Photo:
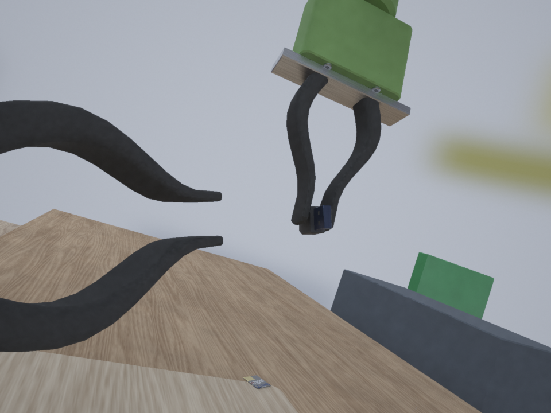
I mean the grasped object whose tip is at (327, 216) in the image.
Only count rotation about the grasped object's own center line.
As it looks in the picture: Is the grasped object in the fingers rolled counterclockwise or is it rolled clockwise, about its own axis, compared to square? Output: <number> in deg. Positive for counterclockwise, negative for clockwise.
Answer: 16
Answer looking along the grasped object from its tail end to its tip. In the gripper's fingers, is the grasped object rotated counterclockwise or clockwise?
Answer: Clockwise
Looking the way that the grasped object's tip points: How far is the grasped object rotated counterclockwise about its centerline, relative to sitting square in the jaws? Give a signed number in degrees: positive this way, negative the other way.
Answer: -16
